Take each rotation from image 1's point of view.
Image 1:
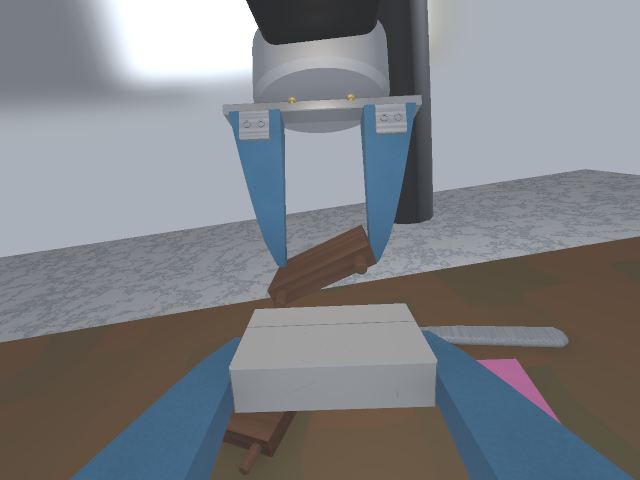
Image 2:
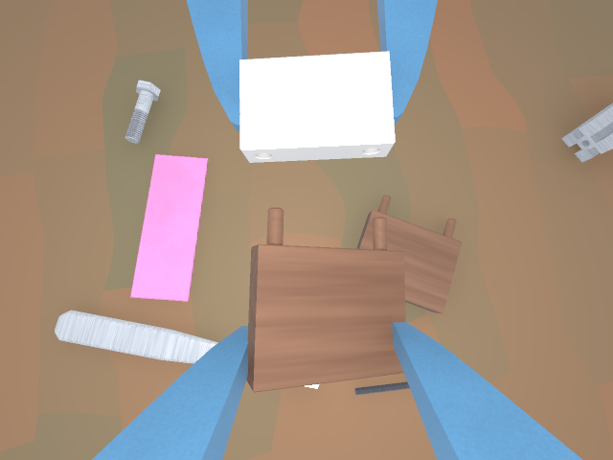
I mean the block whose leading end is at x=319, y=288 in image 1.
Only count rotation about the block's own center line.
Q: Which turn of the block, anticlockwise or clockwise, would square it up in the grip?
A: clockwise
